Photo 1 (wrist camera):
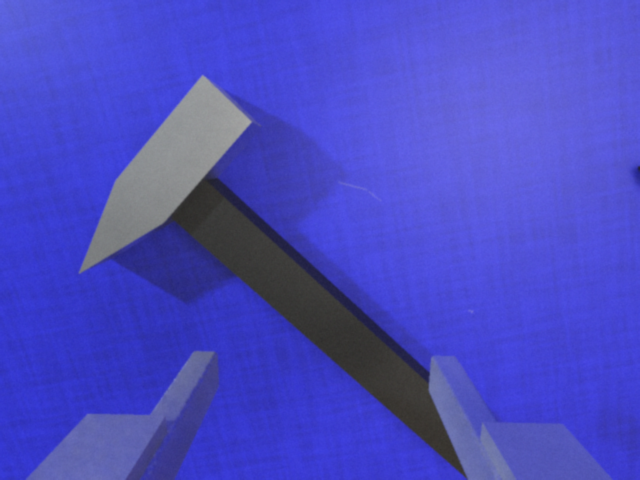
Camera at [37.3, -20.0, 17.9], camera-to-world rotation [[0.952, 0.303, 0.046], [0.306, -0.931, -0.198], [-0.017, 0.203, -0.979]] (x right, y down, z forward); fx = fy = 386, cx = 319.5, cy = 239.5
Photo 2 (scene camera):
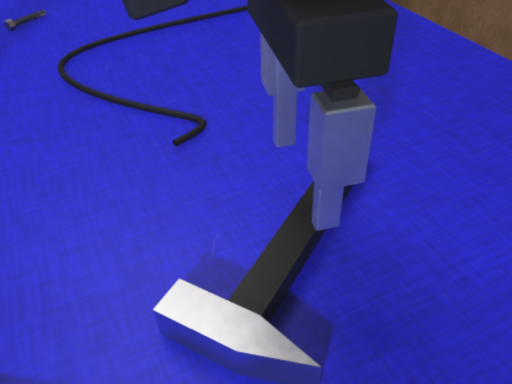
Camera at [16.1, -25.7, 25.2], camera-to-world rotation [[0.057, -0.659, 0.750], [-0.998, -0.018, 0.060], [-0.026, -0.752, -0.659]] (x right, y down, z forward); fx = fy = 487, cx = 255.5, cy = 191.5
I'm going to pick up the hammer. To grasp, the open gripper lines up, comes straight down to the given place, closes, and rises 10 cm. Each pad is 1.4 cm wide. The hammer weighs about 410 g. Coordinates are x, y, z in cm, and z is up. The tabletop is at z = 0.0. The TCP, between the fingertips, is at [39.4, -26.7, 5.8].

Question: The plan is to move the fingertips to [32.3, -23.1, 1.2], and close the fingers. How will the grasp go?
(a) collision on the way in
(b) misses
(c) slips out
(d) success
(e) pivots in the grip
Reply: d

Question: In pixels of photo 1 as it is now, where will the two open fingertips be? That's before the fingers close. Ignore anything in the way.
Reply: [110, 193] and [275, 195]

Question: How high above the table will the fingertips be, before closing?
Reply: 1.2 cm

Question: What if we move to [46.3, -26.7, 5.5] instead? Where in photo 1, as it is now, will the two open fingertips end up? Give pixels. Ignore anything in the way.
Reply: [406, 419] and [608, 423]
